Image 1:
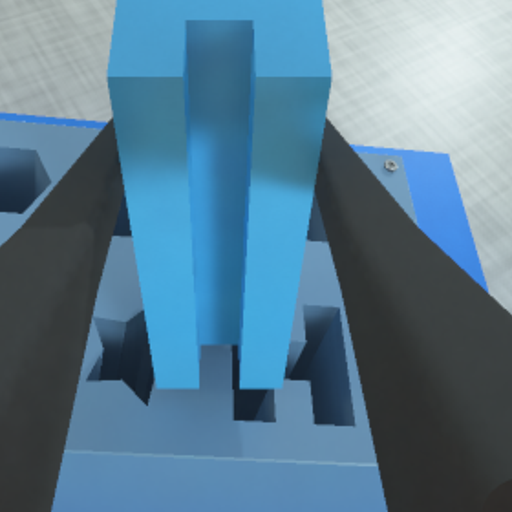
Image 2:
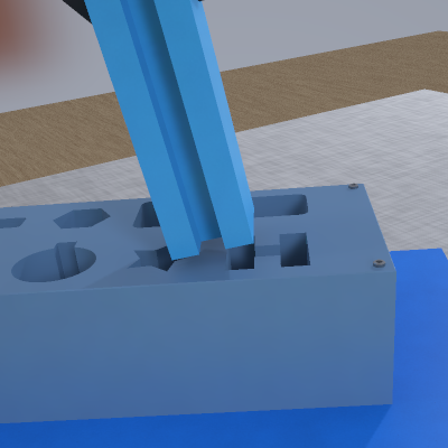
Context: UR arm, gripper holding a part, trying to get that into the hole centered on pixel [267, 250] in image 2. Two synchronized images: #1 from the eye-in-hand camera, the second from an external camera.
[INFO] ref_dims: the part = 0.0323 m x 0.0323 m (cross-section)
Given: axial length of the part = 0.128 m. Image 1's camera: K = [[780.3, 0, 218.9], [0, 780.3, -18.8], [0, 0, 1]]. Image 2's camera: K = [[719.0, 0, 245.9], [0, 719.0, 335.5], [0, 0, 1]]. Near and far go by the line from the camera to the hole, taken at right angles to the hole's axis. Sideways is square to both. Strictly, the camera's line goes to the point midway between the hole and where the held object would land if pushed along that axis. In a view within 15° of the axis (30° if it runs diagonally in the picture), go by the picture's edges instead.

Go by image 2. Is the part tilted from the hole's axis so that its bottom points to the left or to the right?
right
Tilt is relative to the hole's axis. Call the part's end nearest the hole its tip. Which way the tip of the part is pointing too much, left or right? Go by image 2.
It points too much to the right.
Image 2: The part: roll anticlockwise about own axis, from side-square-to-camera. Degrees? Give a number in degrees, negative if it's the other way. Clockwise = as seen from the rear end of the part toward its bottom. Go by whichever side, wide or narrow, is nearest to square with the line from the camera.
-10
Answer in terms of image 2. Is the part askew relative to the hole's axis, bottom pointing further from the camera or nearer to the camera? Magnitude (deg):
4° further
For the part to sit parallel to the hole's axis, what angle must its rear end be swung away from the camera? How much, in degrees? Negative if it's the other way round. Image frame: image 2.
4
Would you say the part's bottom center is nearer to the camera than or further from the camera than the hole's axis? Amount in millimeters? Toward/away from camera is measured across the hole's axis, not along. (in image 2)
6.4 mm further
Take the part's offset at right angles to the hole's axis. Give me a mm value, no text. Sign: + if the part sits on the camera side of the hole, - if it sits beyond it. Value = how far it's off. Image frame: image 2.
-6.4
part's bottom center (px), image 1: (219, 325)
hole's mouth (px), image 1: (289, 360)
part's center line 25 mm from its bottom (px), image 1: (219, 284)
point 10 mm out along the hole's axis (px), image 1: (298, 343)
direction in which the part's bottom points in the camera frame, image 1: [0.00, 0.71, 0.70]
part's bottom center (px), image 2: (214, 232)
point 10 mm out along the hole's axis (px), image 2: (265, 227)
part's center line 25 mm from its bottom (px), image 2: (197, 175)
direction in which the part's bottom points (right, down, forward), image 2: [0.23, 0.80, 0.55]
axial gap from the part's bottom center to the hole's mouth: 6.9 mm
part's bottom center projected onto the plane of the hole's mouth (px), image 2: (216, 248)
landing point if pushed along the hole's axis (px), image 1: (215, 336)
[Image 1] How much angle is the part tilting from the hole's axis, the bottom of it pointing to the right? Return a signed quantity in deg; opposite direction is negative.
7
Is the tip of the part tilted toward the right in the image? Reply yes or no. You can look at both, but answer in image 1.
yes
